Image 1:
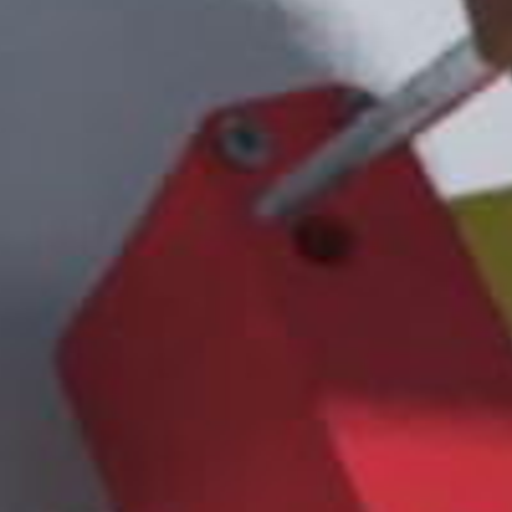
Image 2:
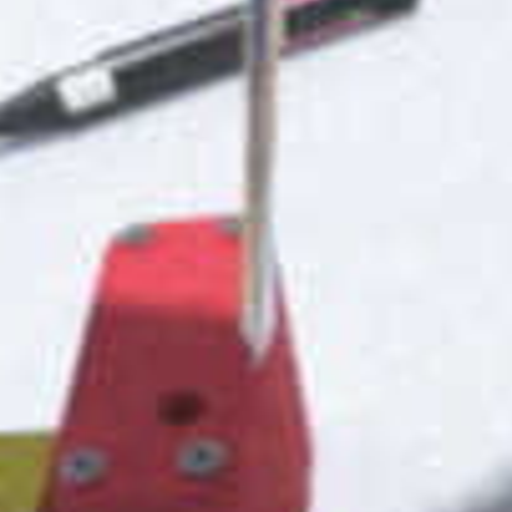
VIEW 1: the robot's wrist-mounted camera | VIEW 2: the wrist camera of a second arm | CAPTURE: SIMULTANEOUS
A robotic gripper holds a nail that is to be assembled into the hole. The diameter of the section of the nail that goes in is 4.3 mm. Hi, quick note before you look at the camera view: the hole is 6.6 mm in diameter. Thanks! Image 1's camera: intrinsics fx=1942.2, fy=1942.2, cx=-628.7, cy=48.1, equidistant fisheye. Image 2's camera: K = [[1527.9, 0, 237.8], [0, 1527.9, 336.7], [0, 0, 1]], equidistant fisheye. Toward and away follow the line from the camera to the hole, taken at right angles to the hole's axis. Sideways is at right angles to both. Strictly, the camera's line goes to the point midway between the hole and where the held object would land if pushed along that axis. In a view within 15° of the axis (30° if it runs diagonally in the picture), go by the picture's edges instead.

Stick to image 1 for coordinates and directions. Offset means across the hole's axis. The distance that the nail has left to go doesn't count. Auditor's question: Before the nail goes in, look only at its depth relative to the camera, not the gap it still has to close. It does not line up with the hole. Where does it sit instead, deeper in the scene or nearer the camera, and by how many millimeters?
Nearer the camera, 10 mm
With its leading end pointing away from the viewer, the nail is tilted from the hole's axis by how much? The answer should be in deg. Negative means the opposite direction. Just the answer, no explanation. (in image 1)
16
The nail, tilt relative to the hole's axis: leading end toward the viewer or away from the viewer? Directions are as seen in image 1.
away
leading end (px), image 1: (257, 223)
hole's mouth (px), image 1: (321, 235)
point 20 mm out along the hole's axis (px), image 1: (405, 123)
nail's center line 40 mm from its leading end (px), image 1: (430, 95)
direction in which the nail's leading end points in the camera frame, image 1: [0.06, 0.33, 0.94]
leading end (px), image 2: (255, 367)
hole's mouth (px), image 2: (181, 406)
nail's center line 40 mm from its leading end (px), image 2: (262, 75)
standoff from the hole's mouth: 0.006 m
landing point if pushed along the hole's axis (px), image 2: (263, 401)
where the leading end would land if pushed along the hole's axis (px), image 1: (233, 255)
